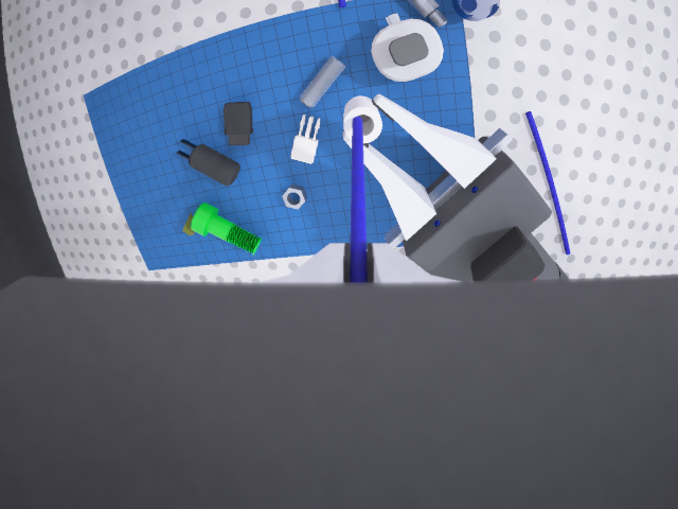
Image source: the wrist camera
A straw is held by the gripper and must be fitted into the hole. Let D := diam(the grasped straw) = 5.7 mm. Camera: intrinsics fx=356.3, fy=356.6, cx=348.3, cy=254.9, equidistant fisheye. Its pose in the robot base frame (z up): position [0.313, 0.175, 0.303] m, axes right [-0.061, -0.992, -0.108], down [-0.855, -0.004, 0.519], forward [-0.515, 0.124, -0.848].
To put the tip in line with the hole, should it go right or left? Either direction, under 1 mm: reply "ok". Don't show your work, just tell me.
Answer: right

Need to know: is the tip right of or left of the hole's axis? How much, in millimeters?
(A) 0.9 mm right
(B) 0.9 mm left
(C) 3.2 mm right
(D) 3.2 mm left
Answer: D

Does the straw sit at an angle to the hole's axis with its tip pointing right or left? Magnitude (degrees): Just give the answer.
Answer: 1° right

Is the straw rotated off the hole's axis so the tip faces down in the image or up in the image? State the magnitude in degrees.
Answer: 12° up

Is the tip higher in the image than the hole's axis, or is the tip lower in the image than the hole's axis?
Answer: higher

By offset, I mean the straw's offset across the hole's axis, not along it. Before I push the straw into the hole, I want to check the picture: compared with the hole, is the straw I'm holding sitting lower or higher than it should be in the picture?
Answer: higher

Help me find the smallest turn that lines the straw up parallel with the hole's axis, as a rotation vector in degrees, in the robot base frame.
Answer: [2, 12, 1]

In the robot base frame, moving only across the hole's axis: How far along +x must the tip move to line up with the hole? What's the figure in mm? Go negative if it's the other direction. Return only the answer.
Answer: -3.2

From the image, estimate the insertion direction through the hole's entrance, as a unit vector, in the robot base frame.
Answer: [0.08, 0.11, -0.99]

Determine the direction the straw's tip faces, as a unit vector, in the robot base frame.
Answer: [0.29, 0.07, -0.96]
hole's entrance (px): (362, 125)
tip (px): (357, 120)
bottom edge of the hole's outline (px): (362, 136)
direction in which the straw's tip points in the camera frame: [0.01, -0.74, 0.67]
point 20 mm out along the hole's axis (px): (364, 135)
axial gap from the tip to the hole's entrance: 1.7 mm
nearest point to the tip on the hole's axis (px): (363, 126)
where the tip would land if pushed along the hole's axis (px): (357, 120)
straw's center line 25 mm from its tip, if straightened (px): (358, 133)
